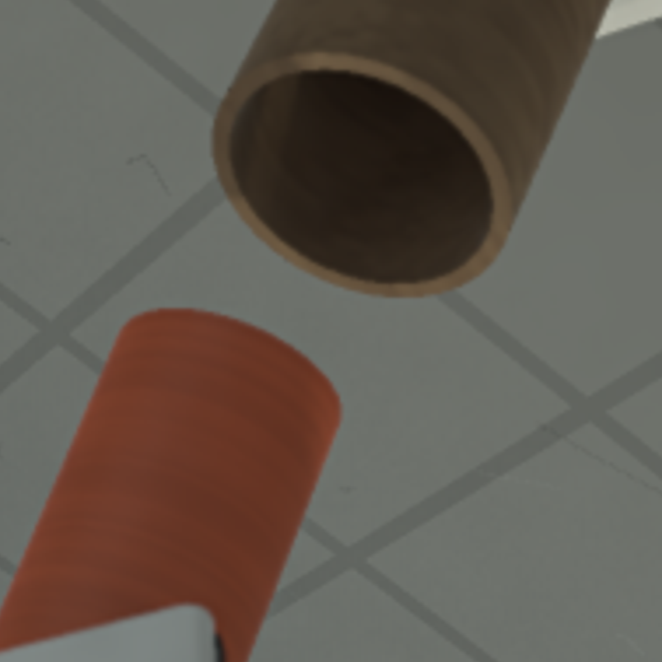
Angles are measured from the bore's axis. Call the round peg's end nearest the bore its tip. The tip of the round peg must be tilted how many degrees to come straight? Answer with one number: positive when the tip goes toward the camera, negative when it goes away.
-10°
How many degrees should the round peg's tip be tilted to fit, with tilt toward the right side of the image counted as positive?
4°
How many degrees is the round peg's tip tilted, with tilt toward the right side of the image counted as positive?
-4°
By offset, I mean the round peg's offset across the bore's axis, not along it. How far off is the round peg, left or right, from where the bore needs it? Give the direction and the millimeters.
2.0 mm left
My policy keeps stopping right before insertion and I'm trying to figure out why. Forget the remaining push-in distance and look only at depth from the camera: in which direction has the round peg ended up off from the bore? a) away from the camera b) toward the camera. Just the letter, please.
a
